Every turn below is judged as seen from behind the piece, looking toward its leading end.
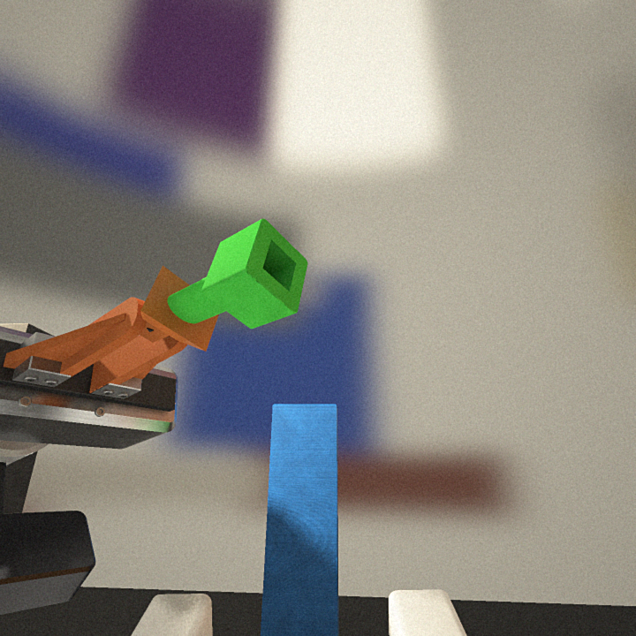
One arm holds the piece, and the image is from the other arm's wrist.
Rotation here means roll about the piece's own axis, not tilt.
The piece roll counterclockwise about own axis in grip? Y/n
Yes
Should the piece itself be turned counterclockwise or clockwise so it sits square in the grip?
Clockwise
